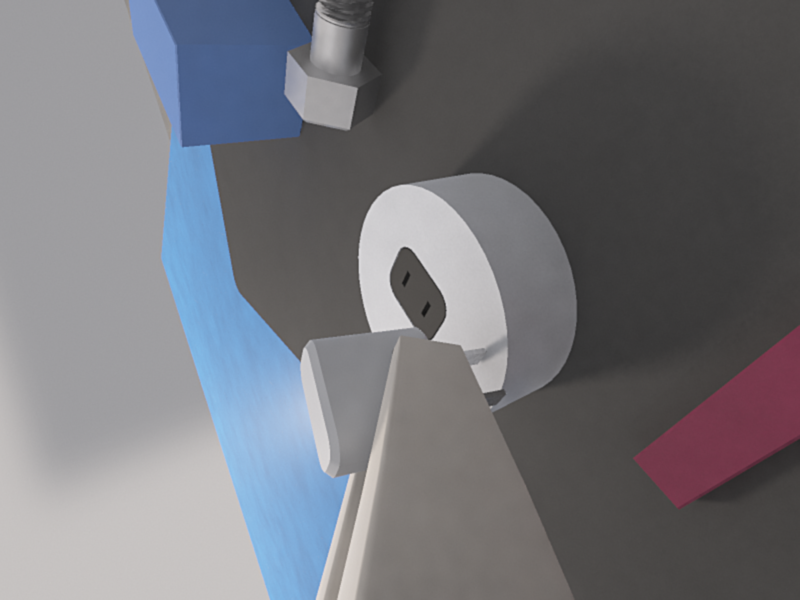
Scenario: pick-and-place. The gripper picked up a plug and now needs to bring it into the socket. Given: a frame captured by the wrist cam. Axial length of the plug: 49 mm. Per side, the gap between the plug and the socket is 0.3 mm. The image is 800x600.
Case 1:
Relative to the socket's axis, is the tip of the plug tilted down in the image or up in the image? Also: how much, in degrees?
11.4° down
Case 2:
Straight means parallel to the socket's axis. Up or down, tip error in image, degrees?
Down 11.4°
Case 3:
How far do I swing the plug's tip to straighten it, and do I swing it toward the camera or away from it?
5.3°, away from the camera
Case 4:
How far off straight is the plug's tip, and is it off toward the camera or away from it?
5.3°, toward the camera
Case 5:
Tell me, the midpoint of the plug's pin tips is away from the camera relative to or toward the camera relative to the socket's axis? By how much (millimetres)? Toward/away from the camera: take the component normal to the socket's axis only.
23.9 mm toward
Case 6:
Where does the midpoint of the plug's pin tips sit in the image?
(491, 375)
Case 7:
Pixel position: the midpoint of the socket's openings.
(415, 294)
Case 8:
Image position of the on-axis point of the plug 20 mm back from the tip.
(425, 387)
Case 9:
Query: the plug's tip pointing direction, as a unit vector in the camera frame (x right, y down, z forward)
[0.92, -0.09, 0.39]
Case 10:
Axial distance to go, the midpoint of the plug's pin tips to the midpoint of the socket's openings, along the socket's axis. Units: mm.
1.6 mm
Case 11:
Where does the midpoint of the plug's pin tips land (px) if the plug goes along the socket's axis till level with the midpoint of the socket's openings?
(495, 373)
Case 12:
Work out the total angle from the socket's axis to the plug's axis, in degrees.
12.6
